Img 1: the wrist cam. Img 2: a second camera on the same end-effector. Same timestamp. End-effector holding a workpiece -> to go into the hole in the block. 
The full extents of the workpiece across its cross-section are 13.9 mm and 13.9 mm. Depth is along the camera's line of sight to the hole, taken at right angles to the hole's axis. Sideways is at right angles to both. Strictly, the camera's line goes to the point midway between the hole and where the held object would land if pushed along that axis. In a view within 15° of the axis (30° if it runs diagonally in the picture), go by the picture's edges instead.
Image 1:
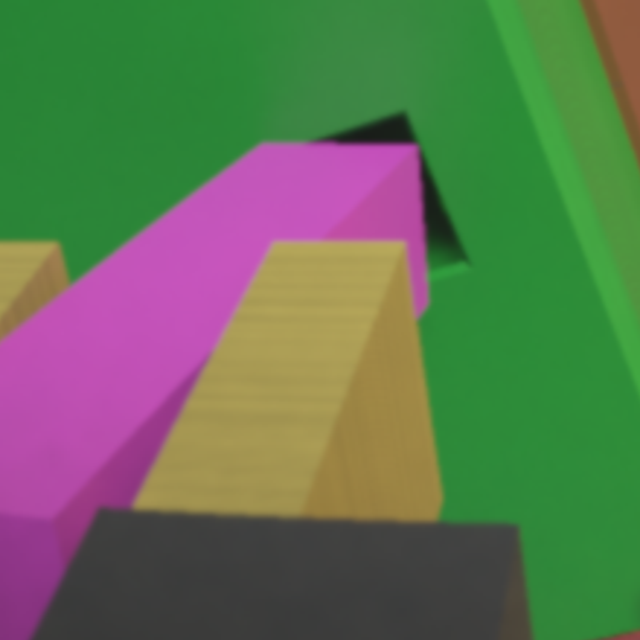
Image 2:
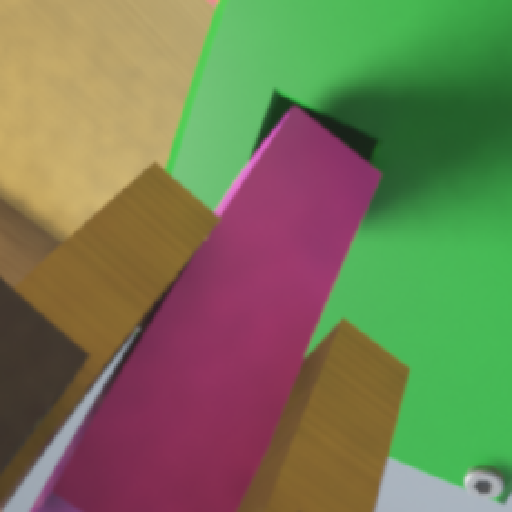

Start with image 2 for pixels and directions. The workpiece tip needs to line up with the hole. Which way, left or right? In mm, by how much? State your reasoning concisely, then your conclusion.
Tip at (308, 174), hole at (308, 165)
Gap along the axis ≈ 1.6 mm
Pushed straight in, it lands at (312, 169)
Its miss has a component of 3.7 px right
Scale that way ≈ 7.23 px/mm
Offset = 3.7 / 7.23 = 0.5 mm
Final answer: Left, 0.5 mm

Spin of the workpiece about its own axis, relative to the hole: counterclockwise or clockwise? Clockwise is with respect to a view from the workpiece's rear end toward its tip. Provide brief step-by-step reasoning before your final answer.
Across its tip, its midline runs from (266, 140) to (351, 207)
Matched to the hole, that would run from (260, 152) to (358, 196)
So it's rolled about 17° clockwise
Final answer: Clockwise

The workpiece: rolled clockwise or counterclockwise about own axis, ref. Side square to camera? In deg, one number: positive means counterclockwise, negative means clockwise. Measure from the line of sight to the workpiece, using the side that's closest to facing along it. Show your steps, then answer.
Across its tip, its midline runs from (266, 140) to (351, 207)
Square to the camera, that would run from (262, 146) to (355, 201)
So it's rolled about 9° clockwise
Final answer: -9

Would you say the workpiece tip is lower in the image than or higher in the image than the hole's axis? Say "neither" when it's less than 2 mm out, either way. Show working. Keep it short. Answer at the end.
Tip at (308, 174), hole at (308, 165)
Gap along the axis ≈ 1.6 mm
Pushed straight in, it lands at (312, 169)
Its miss has a component of 4.4 px down in the image
Scale that way ≈ 7.24 px/mm
Offset = 4.4 / 7.24 = 0.6 mm
Final answer: neither

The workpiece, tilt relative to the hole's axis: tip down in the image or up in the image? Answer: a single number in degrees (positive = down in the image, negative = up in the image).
-9

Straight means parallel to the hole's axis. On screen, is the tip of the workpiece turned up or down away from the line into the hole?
up

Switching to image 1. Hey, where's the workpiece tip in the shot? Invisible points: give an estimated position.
(344, 223)

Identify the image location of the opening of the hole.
(357, 216)

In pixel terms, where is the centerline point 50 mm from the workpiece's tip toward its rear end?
(58, 524)

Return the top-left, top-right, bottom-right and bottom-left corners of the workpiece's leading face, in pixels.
(262, 144), (417, 145), (428, 302), (278, 297)

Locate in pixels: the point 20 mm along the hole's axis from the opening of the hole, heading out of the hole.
(301, 333)

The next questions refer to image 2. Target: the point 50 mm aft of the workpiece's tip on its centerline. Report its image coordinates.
(148, 477)

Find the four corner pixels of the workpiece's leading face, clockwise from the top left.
(294, 105), (382, 174), (322, 237), (239, 174)

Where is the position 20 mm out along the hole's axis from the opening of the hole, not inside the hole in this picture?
(253, 233)

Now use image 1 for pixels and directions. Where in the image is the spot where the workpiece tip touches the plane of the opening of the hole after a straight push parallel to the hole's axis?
(349, 215)
